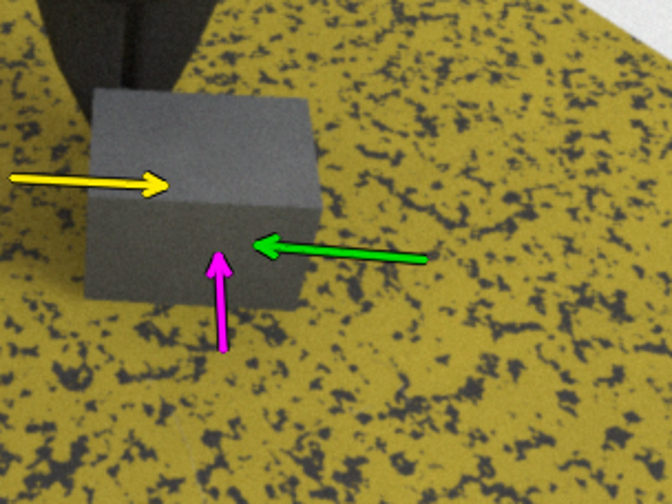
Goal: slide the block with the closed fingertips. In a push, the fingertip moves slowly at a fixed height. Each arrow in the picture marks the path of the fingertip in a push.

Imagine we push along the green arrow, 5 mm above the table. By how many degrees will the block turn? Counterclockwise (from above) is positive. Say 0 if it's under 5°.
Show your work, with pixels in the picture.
The push goes from [424, 259] to [257, 245].
In the picture, it goes mostly left.
The center of mass is at [194, 199]. Projected to the push's height, it's at [188, 239].
The push's line passes through the center of mass.
Pushing left, through the center of mass, slides it with almost no turn.
Answer: 0
